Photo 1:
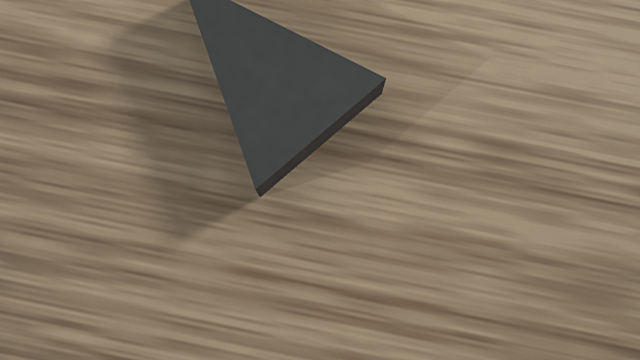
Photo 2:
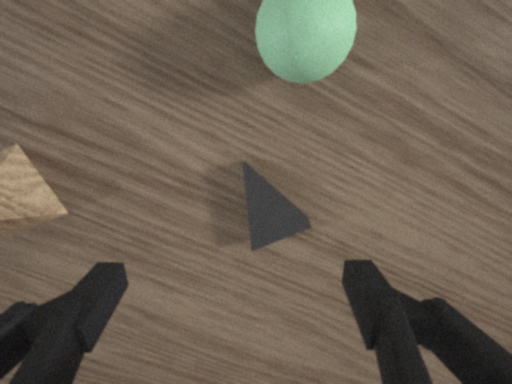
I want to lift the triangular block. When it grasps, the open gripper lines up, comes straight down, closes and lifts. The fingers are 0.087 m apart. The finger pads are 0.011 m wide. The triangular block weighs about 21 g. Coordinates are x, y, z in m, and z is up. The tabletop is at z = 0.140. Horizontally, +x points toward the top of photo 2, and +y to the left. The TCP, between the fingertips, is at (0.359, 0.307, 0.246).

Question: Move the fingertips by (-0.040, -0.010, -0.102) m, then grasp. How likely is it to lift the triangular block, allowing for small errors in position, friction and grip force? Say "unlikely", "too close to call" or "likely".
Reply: too close to call
